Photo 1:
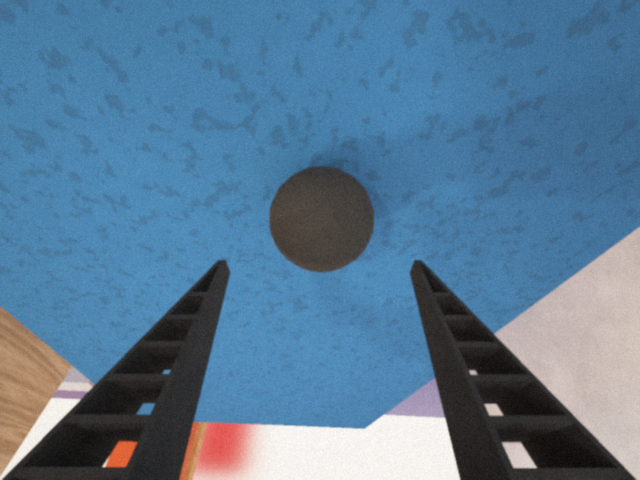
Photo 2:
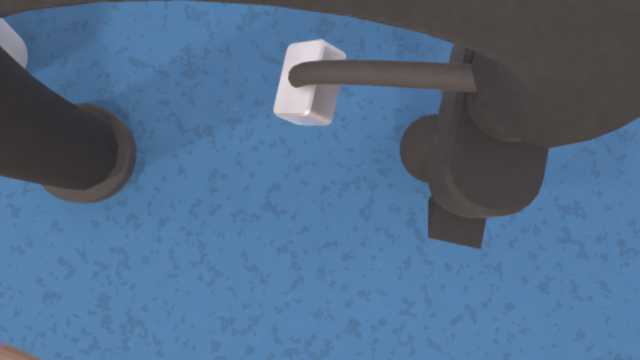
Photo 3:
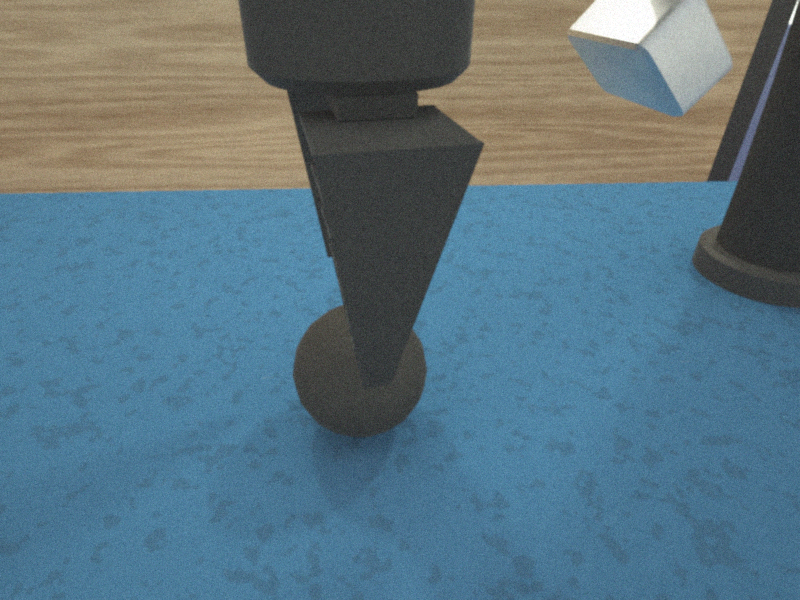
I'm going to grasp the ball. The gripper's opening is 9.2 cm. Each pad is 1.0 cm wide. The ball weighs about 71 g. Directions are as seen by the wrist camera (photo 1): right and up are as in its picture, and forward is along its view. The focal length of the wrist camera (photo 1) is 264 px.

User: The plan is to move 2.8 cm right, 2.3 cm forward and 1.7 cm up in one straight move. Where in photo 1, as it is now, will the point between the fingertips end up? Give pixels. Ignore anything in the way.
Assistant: (367, 234)

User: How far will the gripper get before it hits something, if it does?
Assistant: About 2.9 cm

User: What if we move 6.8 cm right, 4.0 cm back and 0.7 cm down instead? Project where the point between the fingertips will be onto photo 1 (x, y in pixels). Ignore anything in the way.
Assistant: (515, 299)

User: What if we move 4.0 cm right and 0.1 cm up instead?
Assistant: (400, 264)

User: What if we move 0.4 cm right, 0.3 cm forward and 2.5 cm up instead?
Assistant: (328, 216)
